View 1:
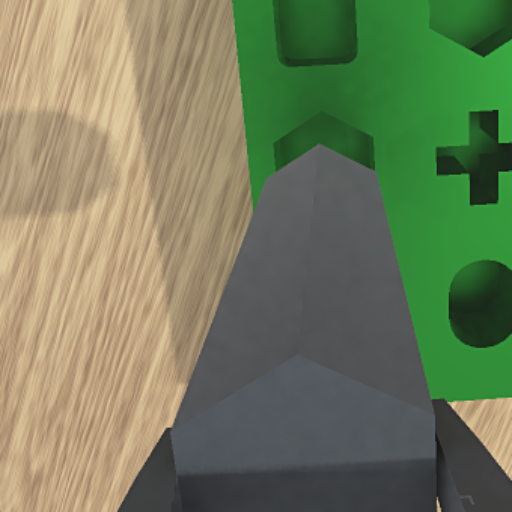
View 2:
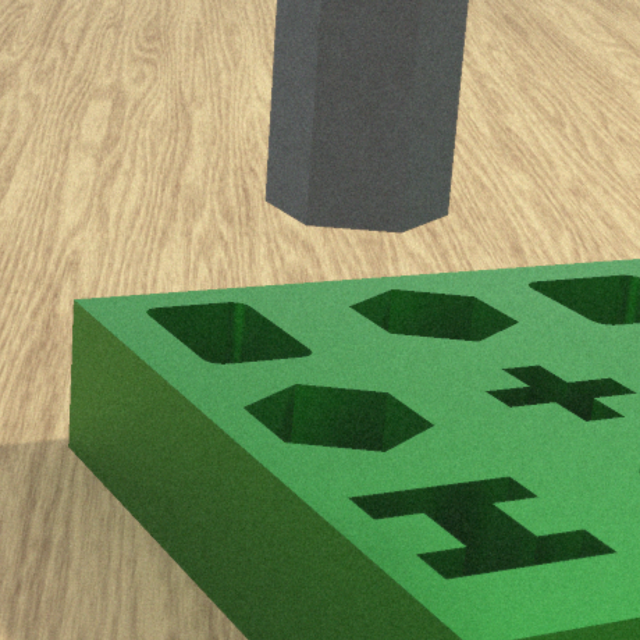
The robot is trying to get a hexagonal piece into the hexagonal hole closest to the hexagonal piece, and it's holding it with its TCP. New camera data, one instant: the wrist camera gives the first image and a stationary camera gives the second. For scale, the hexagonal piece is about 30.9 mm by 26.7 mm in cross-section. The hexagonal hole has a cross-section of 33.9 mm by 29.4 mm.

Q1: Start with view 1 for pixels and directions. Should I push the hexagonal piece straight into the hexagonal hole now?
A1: Yes. It's lined up and straight, so slide it straight in.
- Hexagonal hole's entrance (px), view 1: (325, 168)
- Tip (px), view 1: (323, 205)
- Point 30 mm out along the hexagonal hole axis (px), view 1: (325, 194)
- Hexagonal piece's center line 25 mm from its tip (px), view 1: (321, 236)
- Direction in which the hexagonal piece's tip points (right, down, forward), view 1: [-0.03, -0.30, 0.95]
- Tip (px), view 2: (356, 208)
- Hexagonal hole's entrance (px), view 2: (338, 416)
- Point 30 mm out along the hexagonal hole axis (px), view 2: (353, 252)
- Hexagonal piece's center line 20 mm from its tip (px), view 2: (365, 89)
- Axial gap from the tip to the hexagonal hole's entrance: 38.0 mm
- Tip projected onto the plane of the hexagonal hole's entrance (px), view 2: (337, 418)
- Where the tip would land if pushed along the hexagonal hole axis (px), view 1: (323, 171)

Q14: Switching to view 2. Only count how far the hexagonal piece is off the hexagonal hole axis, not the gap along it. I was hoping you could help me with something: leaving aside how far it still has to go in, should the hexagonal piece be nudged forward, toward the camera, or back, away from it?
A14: back

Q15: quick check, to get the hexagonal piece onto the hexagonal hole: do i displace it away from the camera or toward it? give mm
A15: away from the camera, 1.0 mm
